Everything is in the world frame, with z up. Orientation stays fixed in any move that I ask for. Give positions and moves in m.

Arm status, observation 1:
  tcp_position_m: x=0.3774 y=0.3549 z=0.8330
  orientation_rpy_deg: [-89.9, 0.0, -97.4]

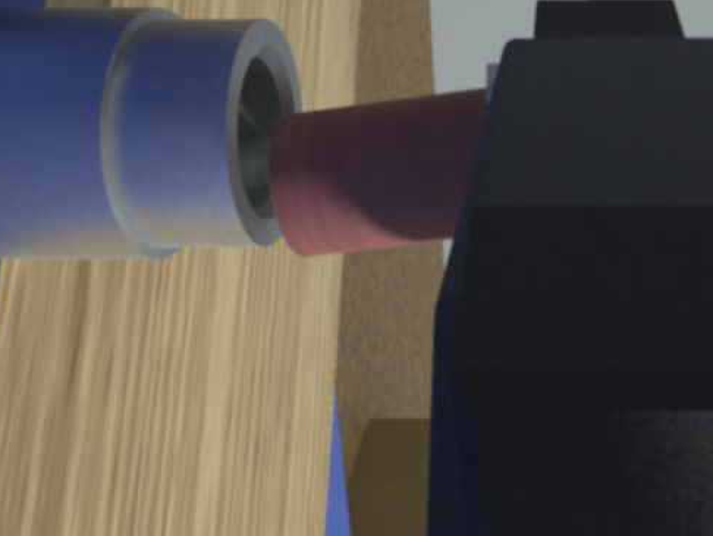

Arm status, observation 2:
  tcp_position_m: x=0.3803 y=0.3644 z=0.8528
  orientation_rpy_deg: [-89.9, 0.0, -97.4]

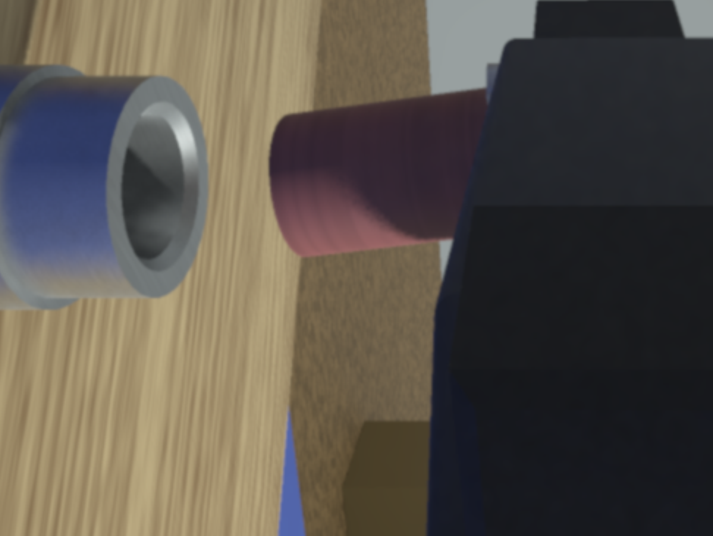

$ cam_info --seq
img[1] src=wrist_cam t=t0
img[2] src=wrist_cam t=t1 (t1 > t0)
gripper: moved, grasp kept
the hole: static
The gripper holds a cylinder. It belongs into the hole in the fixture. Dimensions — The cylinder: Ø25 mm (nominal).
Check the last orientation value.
[-89.9, 0.0, -97.4]
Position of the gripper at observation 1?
x=0.3774 y=0.3549 z=0.8330
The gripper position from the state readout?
x=0.3803 y=0.3644 z=0.8528
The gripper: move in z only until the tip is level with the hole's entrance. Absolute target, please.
x=0.3803 y=0.3644 z=0.8291
